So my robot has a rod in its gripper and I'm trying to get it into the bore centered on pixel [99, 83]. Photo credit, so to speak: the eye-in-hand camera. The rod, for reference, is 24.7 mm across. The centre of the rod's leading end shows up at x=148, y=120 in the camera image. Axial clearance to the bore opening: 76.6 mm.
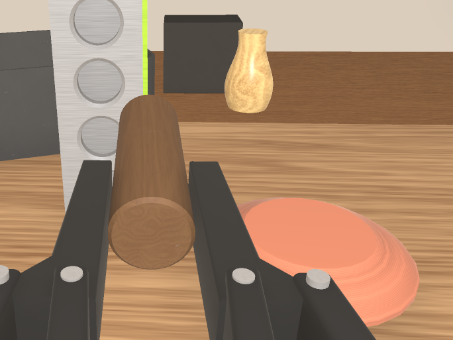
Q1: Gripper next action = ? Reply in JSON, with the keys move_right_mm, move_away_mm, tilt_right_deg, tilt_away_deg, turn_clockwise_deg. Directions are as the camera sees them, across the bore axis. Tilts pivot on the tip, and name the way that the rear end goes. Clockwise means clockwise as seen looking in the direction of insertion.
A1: {"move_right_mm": -25.9, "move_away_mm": 9.9, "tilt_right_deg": 0, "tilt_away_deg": -2, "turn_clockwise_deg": 0}
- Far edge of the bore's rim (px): x=97, y=104
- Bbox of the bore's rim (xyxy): [76, 61, 121, 104]
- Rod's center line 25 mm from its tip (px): x=149, y=146
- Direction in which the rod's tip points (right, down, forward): [0.02, -0.43, 0.90]
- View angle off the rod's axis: 23°
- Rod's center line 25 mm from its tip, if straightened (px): x=149, y=144
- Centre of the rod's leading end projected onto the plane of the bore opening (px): x=146, y=72
